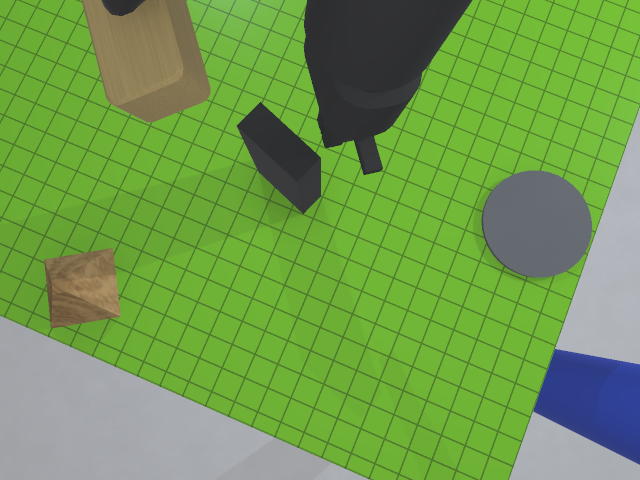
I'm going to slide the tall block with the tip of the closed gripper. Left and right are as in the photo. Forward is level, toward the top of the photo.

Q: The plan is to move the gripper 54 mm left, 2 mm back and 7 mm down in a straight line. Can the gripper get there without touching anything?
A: No
